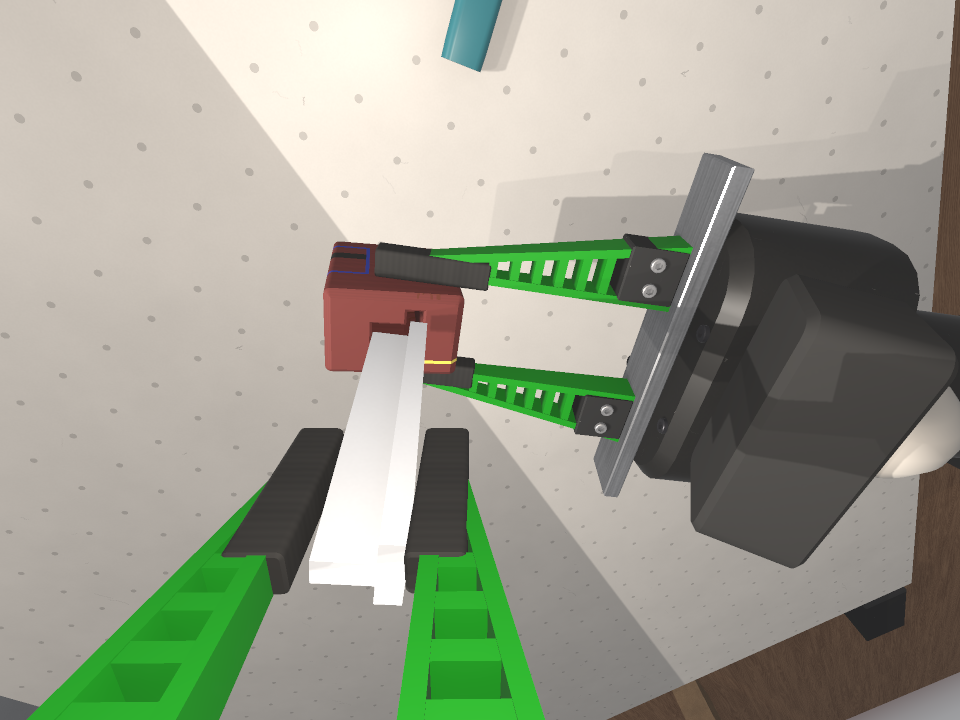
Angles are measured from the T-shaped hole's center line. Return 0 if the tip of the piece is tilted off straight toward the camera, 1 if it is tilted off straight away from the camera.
1
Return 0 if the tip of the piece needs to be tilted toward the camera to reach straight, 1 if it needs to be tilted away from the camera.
0
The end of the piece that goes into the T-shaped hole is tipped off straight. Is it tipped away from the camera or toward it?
away
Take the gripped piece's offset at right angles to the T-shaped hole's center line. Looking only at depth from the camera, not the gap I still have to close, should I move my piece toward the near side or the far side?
Toward the far side.
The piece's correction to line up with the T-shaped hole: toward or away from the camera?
Away
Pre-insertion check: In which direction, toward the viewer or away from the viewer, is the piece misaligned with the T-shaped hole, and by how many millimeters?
Toward the viewer, 2.0 mm
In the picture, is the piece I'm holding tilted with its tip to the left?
No
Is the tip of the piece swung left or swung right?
It's swung right.
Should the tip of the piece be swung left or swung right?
It should be swung left.
